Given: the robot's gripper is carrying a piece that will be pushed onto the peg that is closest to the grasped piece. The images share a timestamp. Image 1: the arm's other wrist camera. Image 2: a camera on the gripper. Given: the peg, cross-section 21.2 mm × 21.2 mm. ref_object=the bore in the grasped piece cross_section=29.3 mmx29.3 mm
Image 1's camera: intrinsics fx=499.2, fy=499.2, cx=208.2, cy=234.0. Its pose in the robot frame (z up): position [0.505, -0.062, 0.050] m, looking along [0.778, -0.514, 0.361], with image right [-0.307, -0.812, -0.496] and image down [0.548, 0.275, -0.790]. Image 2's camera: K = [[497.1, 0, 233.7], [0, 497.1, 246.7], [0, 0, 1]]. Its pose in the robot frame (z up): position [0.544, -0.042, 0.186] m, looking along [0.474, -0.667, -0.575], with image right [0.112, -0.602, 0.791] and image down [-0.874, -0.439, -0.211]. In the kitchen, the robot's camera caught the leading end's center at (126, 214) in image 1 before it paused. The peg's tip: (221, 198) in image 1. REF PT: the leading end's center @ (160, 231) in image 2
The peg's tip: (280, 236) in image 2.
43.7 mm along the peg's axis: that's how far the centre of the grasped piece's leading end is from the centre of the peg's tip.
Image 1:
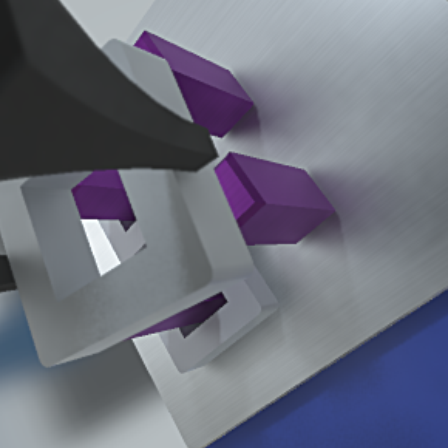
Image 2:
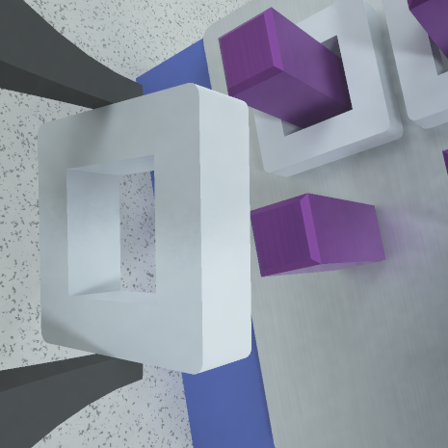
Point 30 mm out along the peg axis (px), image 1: (156, 192)
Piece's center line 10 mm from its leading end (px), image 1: (95, 213)
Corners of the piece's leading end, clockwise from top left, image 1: (31, 172), (164, 54), (258, 272), (92, 355)
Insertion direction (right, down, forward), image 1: [0.59, 0.00, 0.81]
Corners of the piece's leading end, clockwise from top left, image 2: (89, 134), (249, 98), (252, 359), (93, 332)
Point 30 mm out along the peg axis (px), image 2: (218, 234)
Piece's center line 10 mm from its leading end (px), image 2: (126, 231)
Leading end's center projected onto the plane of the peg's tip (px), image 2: (260, 235)
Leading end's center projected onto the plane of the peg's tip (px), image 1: (228, 219)

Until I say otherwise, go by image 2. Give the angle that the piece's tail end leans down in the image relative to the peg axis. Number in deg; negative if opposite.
1

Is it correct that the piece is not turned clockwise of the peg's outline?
No

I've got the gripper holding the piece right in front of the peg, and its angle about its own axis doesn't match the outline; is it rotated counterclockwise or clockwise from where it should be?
It's rotated 12° clockwise from where it should be.

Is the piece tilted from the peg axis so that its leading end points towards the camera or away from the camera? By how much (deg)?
2 deg towards

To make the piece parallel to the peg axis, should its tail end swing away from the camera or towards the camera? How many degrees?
2 deg towards

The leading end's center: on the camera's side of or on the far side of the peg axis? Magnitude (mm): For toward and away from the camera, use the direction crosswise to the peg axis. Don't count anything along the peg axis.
6.9 mm to the far side

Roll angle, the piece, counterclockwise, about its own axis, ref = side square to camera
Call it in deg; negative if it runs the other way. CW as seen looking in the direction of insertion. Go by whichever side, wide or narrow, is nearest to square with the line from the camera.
1

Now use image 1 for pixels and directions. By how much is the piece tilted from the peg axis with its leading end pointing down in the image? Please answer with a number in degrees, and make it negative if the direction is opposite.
-1

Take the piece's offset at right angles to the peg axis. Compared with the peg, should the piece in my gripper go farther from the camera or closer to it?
It should go farther from the camera.

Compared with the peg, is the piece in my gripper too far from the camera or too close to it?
It's too close to the camera.
